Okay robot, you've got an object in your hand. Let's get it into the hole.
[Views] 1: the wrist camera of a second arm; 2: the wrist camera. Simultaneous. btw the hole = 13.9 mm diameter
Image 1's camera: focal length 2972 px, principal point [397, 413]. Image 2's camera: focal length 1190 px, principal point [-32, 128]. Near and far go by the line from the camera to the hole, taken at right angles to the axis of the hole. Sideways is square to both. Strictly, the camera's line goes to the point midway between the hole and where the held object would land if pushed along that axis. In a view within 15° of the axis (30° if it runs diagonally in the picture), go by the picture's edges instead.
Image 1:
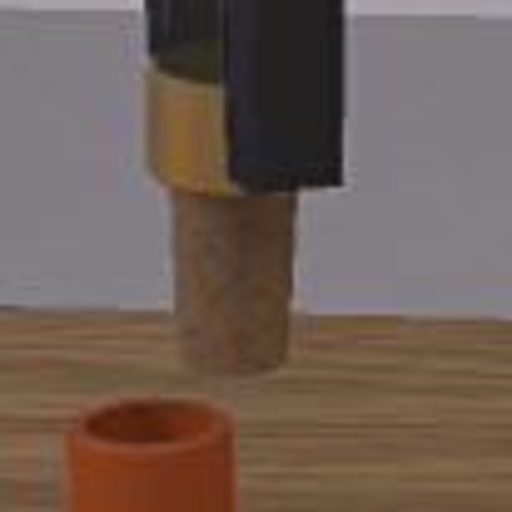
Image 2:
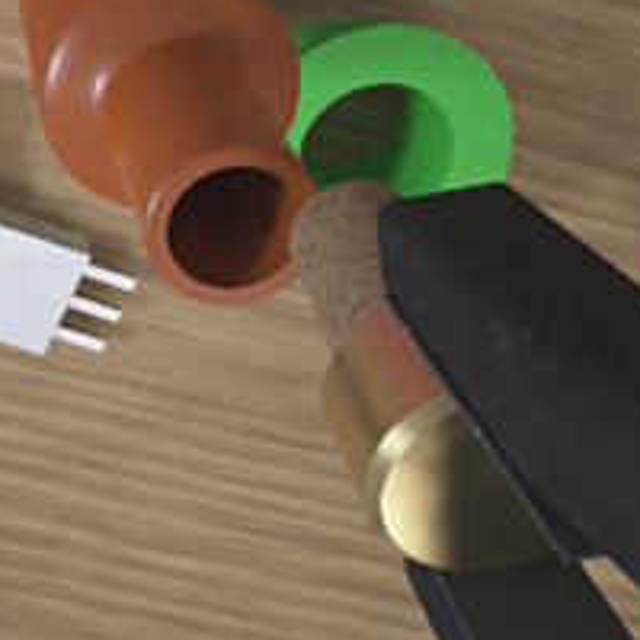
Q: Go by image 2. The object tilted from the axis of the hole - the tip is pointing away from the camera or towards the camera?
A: Towards
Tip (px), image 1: [232, 355]
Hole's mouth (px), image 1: [148, 423]
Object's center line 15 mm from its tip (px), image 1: [233, 225]
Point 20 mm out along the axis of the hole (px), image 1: [143, 244]
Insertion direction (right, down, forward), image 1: [0.00, 0.95, 0.32]
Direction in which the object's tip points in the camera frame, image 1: [-0.03, 0.92, 0.40]
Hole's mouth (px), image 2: [235, 228]
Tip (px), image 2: [351, 234]
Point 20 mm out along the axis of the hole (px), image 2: [287, 337]
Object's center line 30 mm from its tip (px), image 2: [482, 457]
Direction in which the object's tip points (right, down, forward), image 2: [-0.03, -0.46, 0.89]
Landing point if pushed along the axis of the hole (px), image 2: [332, 204]
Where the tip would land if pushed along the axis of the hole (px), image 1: [234, 410]
